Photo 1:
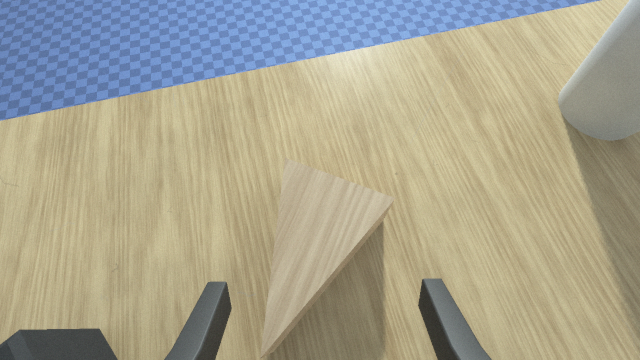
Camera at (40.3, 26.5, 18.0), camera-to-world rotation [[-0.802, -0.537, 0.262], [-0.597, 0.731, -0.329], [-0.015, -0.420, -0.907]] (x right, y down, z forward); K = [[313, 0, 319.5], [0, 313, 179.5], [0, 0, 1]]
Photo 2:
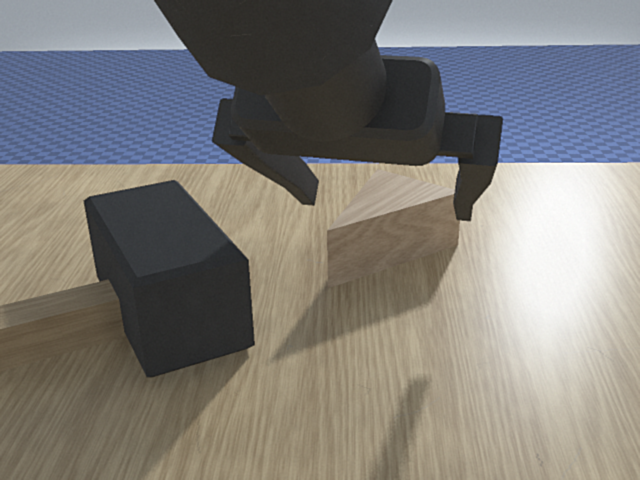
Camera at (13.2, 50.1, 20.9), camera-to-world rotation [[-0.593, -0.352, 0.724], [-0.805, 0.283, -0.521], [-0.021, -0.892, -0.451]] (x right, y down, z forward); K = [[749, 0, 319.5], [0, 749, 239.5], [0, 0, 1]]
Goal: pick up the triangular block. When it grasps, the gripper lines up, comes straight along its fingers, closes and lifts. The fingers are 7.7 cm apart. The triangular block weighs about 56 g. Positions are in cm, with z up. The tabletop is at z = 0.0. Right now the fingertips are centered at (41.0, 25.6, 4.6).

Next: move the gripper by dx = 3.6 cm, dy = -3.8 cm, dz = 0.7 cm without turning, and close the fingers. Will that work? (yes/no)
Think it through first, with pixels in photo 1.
Open fingertips: (227, 173) and (396, 170)
Their height above the table: 5.2 cm
Way in: clear.
Between the pads: nothing. They close 1.5 cm to the side of it.
Answer: no

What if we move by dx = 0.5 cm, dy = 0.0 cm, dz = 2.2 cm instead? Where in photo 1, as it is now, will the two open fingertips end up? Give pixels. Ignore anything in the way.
(200, 280) and (423, 277)
